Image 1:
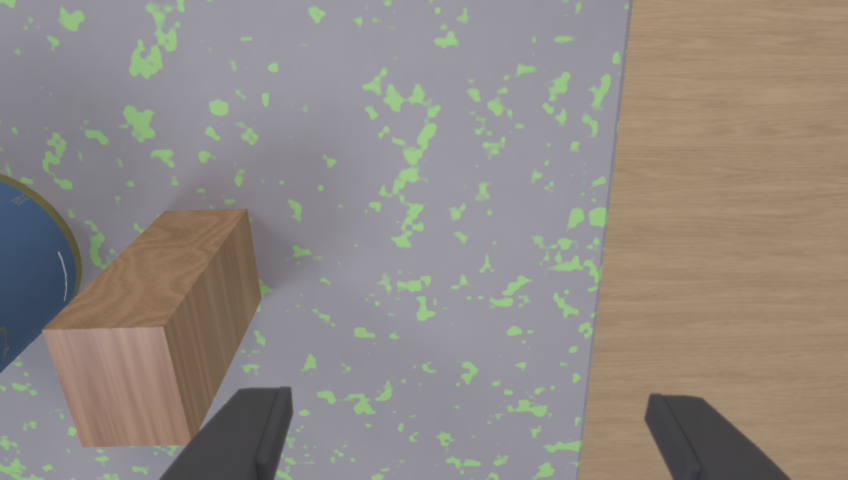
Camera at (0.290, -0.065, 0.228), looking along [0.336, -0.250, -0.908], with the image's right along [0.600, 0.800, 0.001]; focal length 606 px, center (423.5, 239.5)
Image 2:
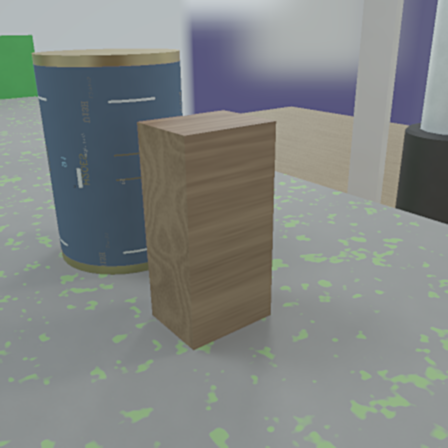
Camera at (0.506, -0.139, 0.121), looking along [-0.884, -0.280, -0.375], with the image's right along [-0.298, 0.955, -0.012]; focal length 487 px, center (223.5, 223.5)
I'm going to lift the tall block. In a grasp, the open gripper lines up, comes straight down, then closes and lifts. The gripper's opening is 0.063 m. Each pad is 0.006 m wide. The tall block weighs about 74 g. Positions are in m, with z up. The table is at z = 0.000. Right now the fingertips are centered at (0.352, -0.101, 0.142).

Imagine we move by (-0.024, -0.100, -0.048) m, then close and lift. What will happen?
The fingers miss it, and close on air.

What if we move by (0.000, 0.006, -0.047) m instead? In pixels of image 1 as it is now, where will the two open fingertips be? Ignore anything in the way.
(350, 259) and (605, 265)

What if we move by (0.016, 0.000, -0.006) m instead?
(355, 431) and (674, 436)

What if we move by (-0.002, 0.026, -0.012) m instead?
(405, 281) and (746, 288)

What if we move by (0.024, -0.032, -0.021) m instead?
(276, 470) and (544, 475)

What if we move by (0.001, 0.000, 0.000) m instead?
(296, 405) and (647, 411)

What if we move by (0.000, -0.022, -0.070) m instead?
(283, 277) and (499, 282)

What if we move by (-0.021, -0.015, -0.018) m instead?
(181, 308) and (496, 314)
